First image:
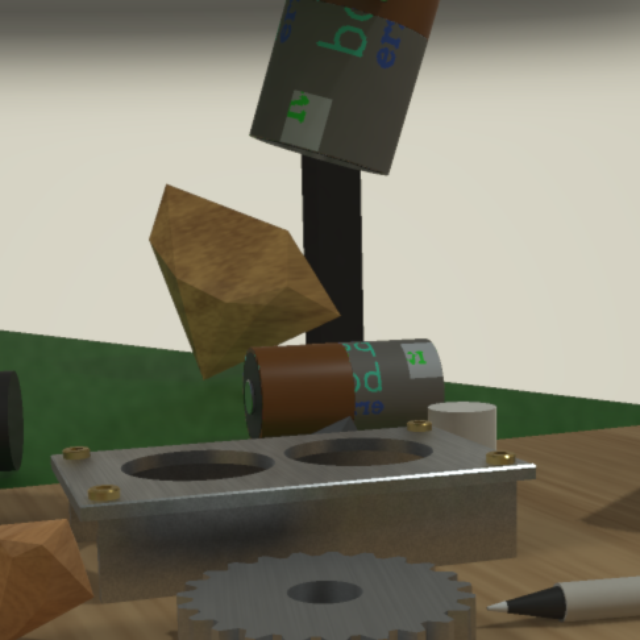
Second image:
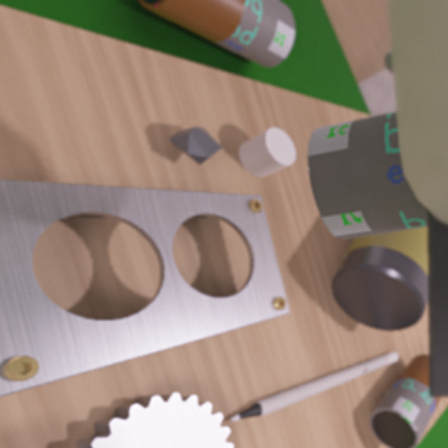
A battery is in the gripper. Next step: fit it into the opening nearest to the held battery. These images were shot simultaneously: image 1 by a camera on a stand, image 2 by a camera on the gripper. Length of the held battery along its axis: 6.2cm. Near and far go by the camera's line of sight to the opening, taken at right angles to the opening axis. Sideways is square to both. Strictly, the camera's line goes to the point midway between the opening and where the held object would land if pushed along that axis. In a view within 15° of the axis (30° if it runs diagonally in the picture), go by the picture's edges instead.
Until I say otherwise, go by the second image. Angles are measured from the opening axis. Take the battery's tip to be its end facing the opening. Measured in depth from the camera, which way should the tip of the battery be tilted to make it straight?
Away from the camera
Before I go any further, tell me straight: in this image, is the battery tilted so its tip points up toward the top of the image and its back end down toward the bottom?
Yes
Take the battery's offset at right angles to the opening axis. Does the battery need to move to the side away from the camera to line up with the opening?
Yes
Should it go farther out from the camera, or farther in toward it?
Farther out from the camera, 3.6 mm.
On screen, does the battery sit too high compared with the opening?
Yes
